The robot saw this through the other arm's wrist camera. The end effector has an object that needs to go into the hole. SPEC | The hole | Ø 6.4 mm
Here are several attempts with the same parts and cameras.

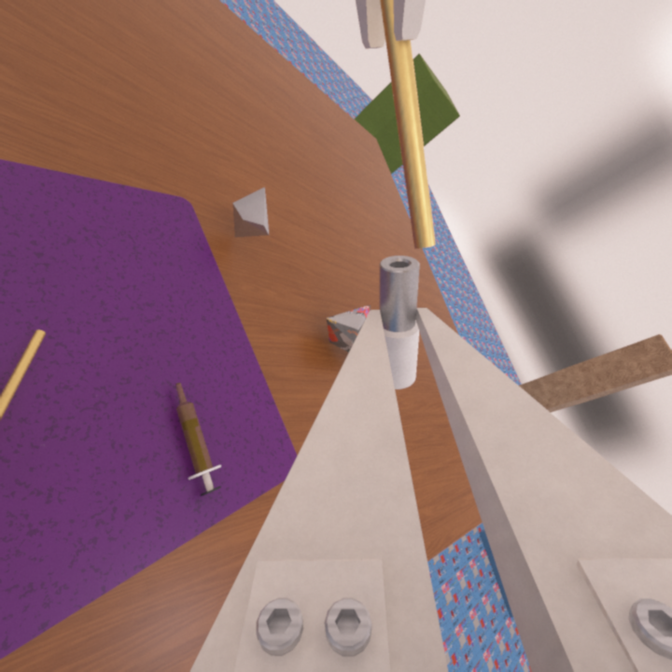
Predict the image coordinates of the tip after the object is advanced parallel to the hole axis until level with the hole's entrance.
(422, 276)
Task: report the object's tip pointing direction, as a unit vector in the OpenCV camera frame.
[0.20, 0.93, 0.30]

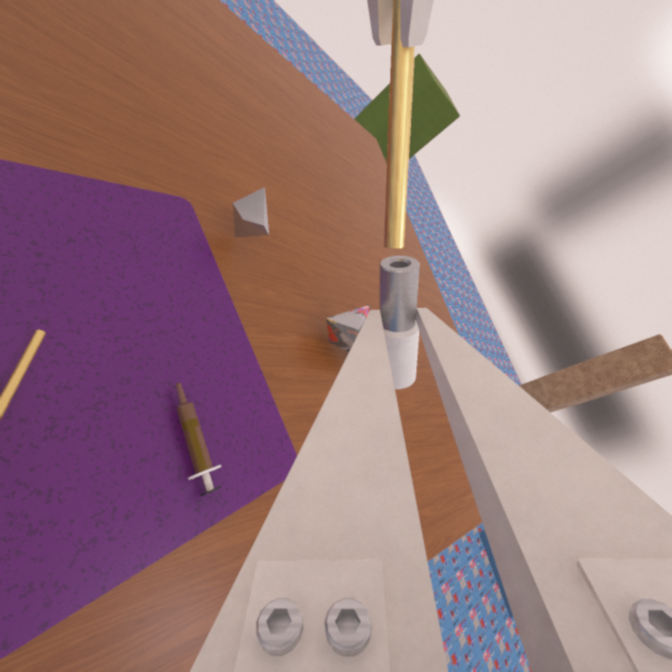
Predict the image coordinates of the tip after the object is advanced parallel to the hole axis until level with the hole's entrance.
(393, 270)
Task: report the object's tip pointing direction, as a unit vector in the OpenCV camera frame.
[0.01, 0.94, 0.35]

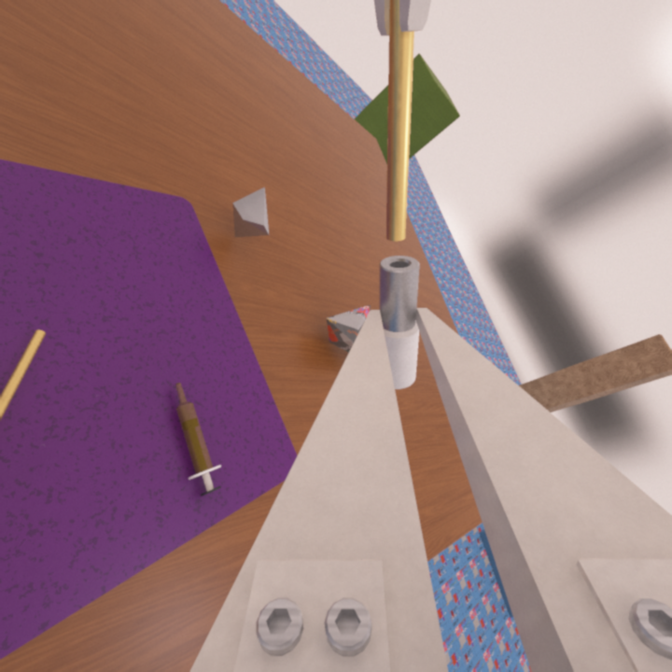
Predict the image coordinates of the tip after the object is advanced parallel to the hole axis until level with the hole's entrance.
(394, 262)
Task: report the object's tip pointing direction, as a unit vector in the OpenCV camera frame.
[0.06, 0.82, 0.57]

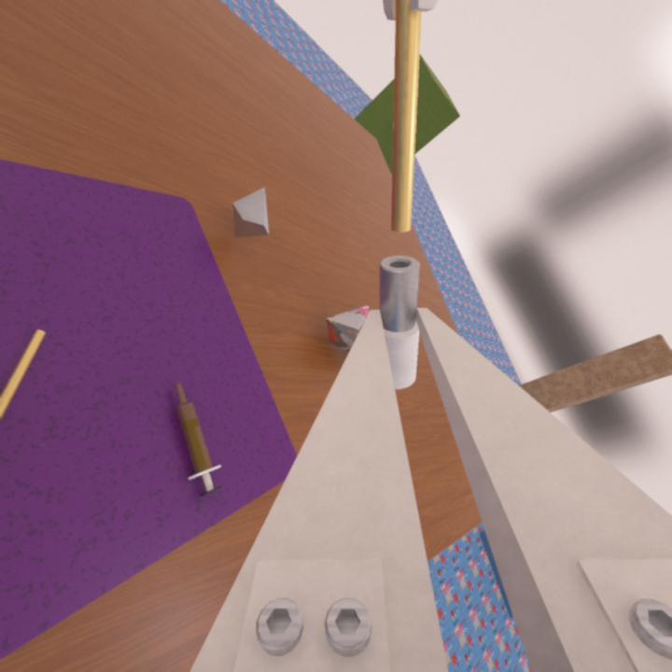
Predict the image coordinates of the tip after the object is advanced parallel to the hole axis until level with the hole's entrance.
(399, 263)
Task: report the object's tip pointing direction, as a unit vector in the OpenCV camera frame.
[0.06, 0.82, 0.57]

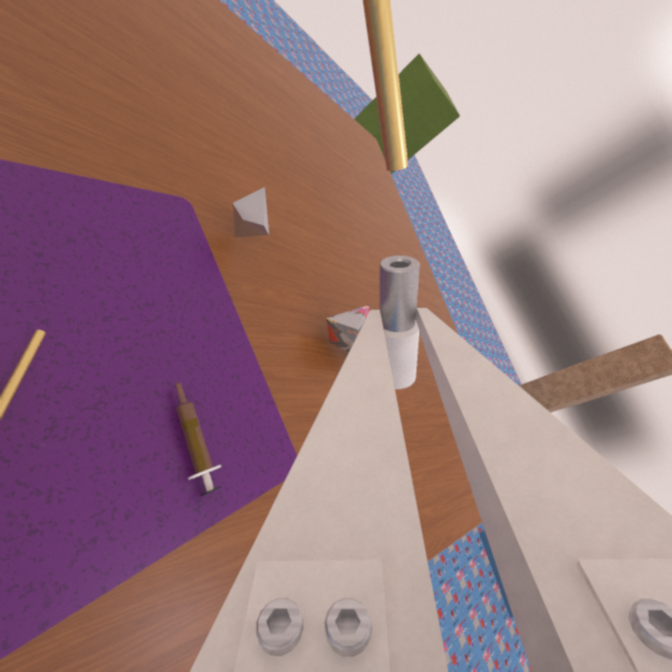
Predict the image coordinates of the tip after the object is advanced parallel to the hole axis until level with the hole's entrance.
(394, 264)
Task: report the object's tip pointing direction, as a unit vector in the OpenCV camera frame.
[0.23, 0.75, 0.63]

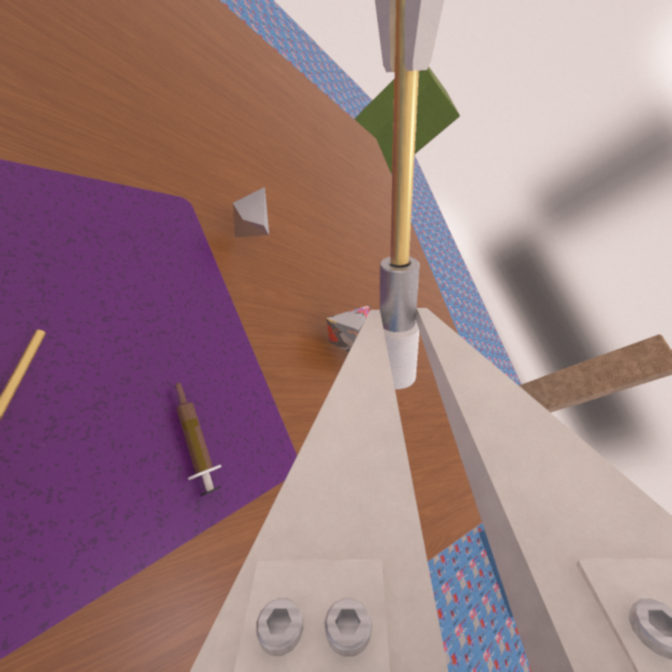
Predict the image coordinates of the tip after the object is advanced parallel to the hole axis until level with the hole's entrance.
(399, 263)
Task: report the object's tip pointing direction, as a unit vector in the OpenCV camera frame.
[0.06, 0.82, 0.57]

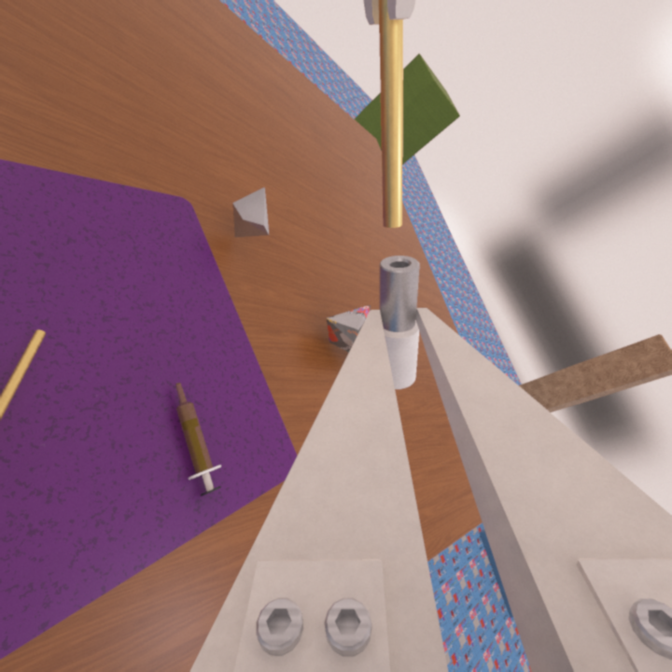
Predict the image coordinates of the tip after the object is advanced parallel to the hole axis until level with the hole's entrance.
(391, 258)
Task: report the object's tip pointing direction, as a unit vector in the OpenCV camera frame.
[0.08, 0.85, 0.52]

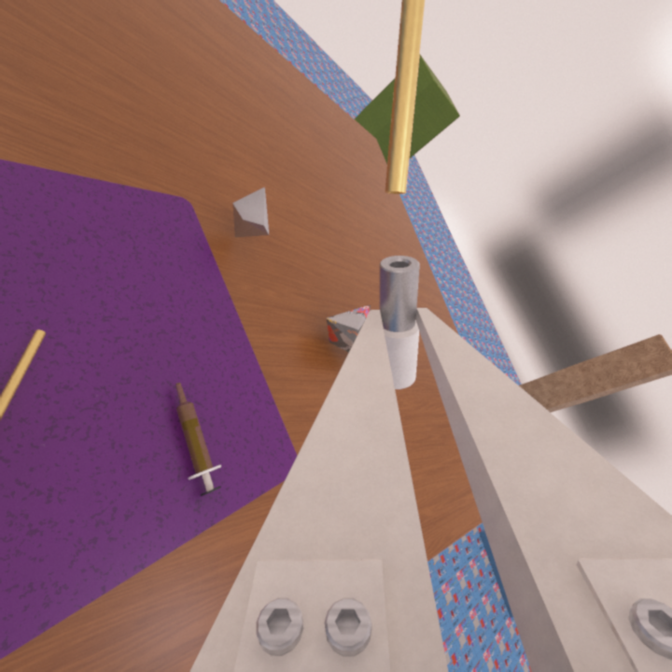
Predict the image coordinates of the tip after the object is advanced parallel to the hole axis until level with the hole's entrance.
(393, 264)
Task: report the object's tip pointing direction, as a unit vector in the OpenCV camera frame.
[-0.06, 0.97, 0.24]
